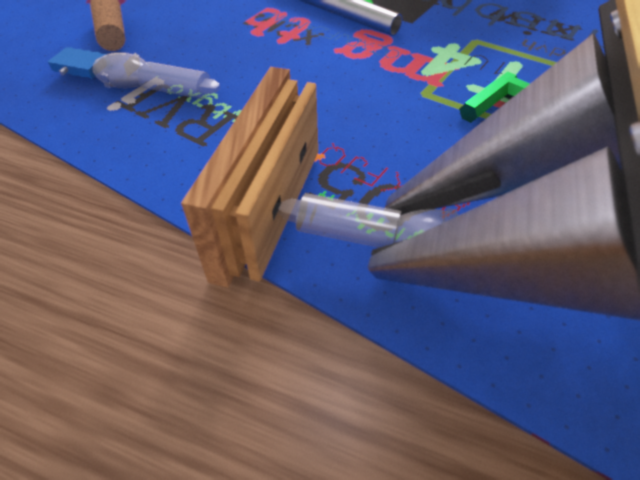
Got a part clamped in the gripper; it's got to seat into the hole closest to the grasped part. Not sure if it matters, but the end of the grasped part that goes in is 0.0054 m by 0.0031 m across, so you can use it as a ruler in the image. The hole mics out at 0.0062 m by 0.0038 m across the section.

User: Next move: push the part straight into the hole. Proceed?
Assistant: Yes. It's lined up and straight, so push it straight in.
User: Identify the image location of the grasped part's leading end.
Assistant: [280, 207]
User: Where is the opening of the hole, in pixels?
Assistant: [276, 207]
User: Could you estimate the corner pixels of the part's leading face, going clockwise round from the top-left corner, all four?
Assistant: [282, 201], [282, 206], [278, 214], [278, 209]
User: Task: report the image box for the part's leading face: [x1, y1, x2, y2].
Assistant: [278, 201, 282, 214]
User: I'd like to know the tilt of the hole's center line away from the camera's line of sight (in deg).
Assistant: 73
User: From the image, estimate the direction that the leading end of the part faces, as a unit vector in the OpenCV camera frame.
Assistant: [-0.96, -0.20, 0.20]
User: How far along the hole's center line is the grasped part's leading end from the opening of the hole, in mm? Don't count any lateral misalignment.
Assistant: 1.1 mm
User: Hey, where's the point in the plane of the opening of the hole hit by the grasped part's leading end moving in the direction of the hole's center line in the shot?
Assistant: [276, 207]
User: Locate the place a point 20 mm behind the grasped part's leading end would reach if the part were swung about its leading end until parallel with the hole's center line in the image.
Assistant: [356, 222]
